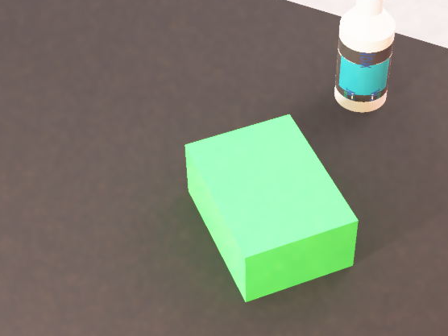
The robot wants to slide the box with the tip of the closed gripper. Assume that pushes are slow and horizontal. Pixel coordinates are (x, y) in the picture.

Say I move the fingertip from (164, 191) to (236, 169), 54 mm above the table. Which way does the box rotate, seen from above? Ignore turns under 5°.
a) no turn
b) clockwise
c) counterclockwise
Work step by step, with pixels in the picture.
In the picture, it goes mostly right.
The center of mass is at (268, 204). Projected to the push's height, it's at (268, 190).
The push's line passes above the center of mass.
Pushing right, above the center of mass, turns it clockwise.
Answer: b
